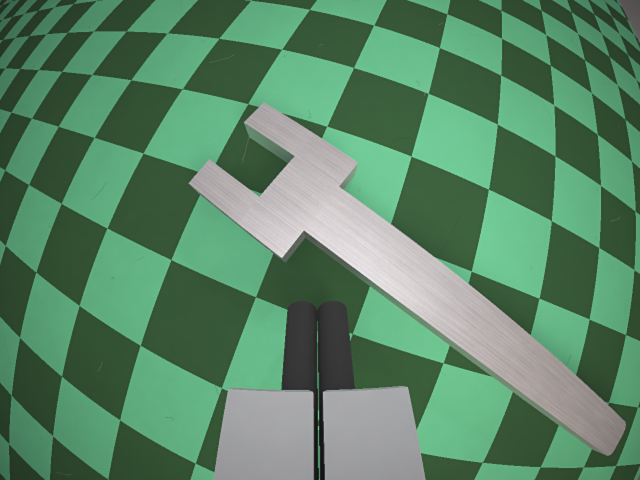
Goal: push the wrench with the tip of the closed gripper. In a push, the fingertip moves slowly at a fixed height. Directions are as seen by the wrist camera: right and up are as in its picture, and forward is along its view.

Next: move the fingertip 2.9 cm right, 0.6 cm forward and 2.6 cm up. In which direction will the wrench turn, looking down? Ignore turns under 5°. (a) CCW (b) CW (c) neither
b

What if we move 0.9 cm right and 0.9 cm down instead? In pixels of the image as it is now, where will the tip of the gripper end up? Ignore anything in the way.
(345, 340)

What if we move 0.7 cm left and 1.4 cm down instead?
(297, 353)
